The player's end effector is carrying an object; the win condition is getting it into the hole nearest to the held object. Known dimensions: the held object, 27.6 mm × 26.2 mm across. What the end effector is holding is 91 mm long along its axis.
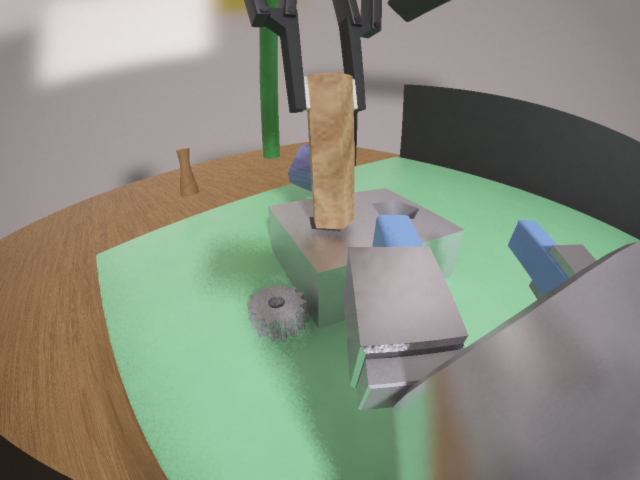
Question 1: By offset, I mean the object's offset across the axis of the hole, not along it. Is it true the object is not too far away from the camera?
Yes

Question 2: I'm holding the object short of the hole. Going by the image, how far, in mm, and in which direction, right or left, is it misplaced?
3 mm, right

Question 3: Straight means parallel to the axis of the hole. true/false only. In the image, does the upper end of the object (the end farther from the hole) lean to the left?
true

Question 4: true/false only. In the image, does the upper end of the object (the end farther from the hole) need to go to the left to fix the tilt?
false
